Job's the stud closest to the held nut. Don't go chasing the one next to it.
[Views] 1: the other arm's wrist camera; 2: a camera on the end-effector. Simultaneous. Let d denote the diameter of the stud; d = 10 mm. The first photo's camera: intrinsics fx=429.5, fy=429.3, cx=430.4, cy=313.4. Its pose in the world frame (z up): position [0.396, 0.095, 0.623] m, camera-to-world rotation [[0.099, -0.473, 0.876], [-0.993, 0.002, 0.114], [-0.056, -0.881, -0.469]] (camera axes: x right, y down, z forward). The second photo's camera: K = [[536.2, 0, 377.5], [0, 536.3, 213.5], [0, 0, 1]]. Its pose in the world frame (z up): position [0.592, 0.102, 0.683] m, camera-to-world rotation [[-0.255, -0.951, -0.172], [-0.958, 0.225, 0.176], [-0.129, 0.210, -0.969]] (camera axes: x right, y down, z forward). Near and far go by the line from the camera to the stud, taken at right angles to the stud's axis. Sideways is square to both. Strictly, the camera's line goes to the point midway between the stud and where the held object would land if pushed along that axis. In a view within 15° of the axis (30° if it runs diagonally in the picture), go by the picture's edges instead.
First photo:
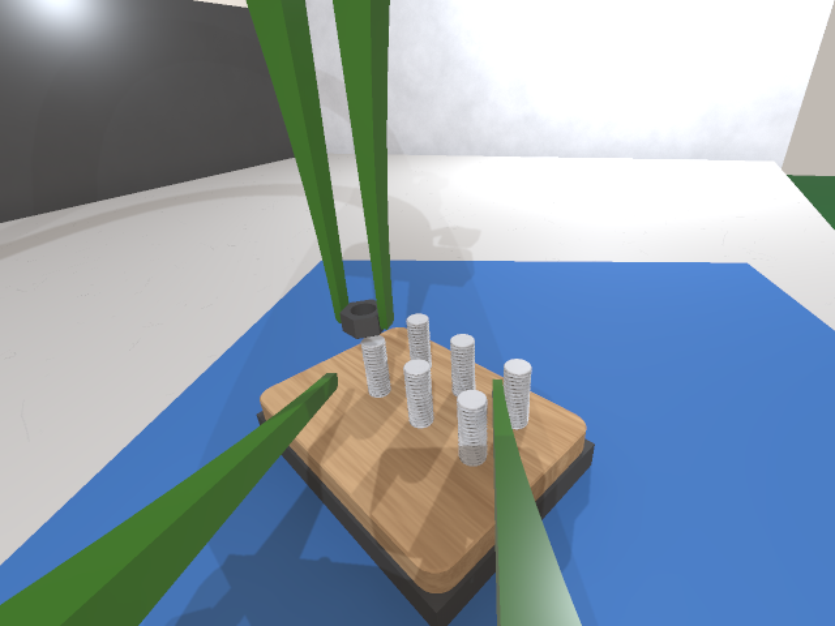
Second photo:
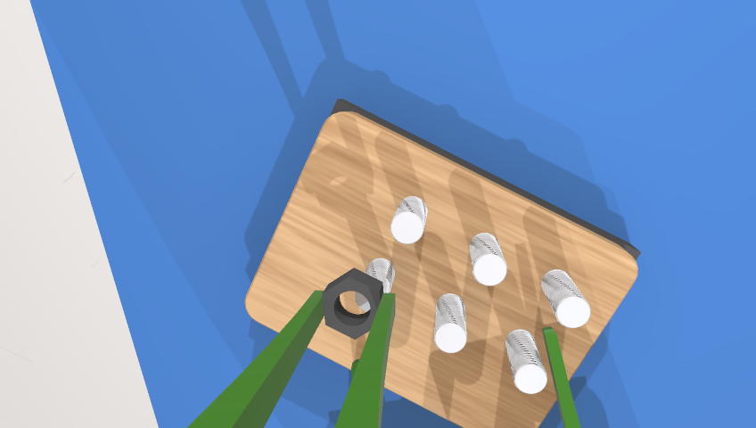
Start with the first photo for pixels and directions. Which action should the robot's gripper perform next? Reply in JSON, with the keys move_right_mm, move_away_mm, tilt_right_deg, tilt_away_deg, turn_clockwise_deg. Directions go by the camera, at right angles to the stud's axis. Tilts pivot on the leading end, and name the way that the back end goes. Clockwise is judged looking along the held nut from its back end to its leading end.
{"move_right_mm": 2.0, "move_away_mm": -3.2, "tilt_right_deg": 0, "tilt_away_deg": 0, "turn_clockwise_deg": 0}
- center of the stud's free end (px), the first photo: [372, 340]
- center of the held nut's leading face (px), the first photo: [365, 327]
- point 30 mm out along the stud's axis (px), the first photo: [363, 271]
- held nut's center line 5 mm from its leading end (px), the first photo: [364, 317]
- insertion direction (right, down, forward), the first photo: [0.06, 0.88, 0.47]
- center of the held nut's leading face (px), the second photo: [356, 297]
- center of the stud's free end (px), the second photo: [370, 297]
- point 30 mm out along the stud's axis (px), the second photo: [353, 342]
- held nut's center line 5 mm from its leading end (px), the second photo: [354, 304]
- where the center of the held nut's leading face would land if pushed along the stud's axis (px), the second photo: [359, 292]
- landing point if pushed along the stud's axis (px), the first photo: [367, 337]
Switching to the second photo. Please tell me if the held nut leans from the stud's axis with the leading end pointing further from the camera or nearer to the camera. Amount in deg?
0 degrees
